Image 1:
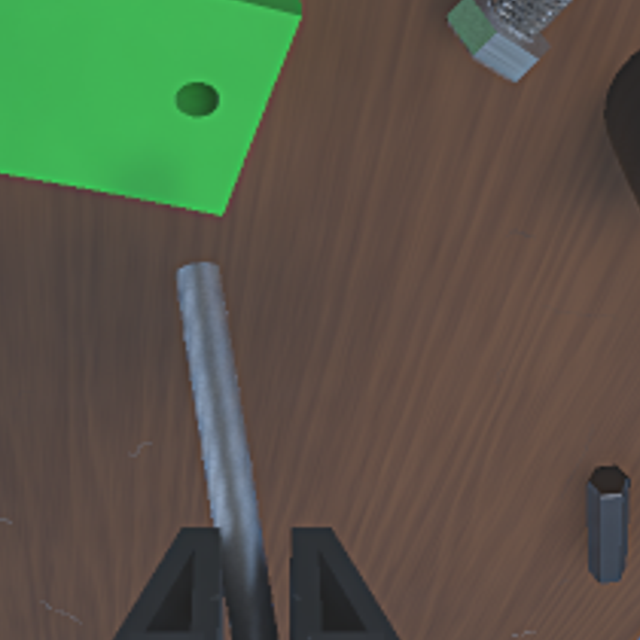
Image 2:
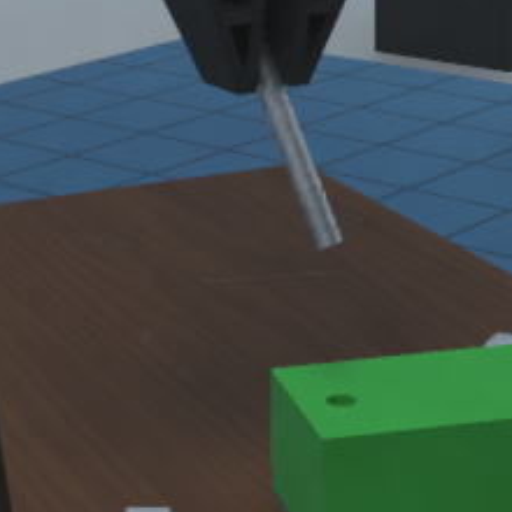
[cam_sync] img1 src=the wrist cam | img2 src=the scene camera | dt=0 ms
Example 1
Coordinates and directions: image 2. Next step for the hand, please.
Swing the held peg's tail end 21° to the right and 15° nearer to the camera, pivoting on its leading end. Move the held peg 1.8 mm to the right and 1.2 mm nearer to the camera. Then guide it straight in.
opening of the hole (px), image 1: x=197, y=99
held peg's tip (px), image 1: x=197, y=271
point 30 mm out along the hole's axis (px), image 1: x=187, y=270
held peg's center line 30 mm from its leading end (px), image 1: x=241, y=550
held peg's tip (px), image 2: x=330, y=245
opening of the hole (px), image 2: x=341, y=400
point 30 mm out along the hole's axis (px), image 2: x=340, y=236
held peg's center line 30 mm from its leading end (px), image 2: x=268, y=83
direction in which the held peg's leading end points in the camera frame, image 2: [0.35, 0.93, -0.08]
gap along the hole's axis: 28.1 mm
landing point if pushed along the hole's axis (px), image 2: x=331, y=397
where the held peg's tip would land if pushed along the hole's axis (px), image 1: x=204, y=112
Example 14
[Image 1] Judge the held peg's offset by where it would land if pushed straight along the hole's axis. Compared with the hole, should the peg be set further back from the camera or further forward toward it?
Further forward
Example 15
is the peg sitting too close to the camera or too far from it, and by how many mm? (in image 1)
too far from the camera, 2.0 mm
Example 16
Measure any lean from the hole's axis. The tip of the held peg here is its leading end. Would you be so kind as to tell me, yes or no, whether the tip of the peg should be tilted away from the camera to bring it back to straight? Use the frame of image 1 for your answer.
Yes
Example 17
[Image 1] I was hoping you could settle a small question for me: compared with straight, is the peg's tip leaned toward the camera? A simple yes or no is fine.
Yes
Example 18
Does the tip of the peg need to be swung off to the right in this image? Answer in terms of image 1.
Yes.
